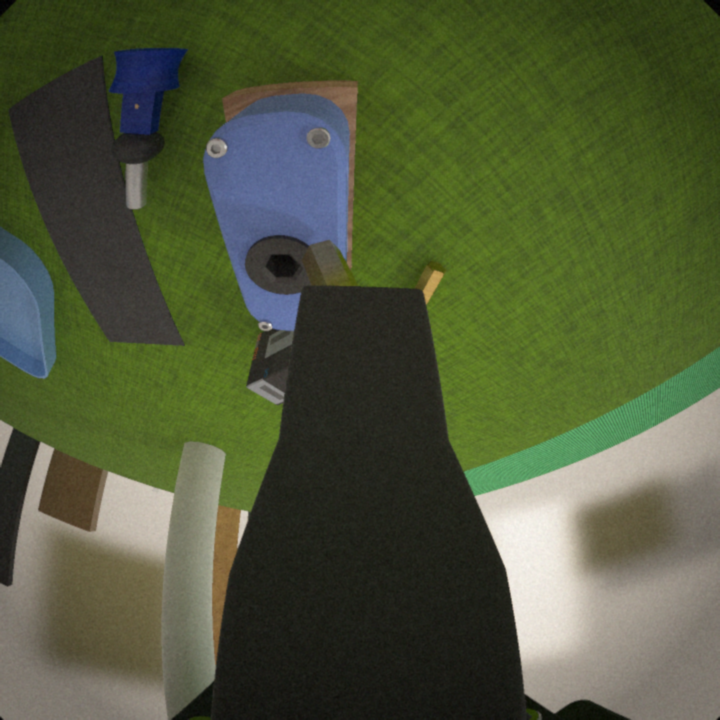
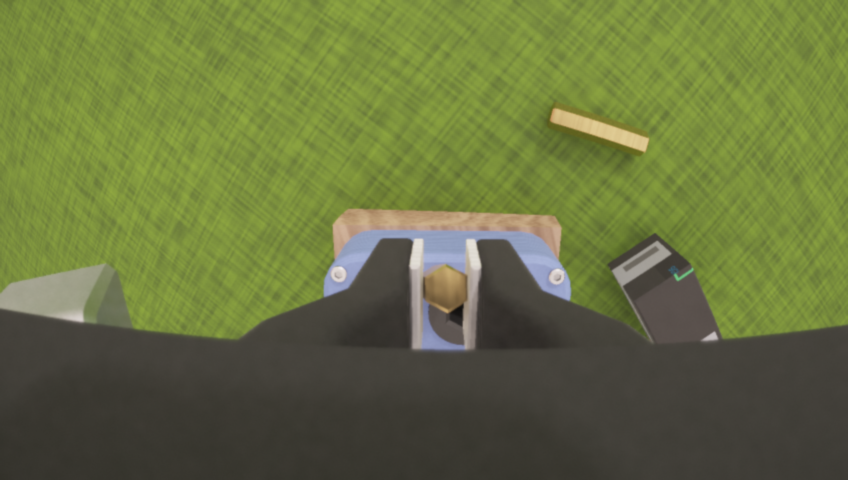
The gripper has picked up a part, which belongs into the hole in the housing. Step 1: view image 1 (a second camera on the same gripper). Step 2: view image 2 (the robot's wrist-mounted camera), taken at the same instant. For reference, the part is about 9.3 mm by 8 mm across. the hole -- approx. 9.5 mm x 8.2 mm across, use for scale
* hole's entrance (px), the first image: (281, 268)
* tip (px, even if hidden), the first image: (320, 253)
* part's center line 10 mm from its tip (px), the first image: (333, 283)
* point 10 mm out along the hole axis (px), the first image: (275, 296)
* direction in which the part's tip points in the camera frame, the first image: [-0.36, -0.85, 0.39]
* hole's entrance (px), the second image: (464, 314)
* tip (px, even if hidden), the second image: (434, 283)
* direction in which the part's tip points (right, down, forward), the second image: [-0.05, 0.07, 1.00]
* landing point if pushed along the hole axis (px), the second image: (434, 277)
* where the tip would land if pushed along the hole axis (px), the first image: (321, 242)

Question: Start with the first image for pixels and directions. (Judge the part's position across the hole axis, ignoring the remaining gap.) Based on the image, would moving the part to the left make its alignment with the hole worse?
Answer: No

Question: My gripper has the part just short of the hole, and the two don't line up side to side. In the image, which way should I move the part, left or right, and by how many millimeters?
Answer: Left, 8.6 mm

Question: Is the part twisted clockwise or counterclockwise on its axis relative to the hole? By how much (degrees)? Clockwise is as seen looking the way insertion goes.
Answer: 2 deg counterclockwise

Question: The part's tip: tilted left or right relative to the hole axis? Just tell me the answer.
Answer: left

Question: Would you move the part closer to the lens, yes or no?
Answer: No

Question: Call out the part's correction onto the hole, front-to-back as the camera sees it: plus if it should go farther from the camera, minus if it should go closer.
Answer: +10.9 mm
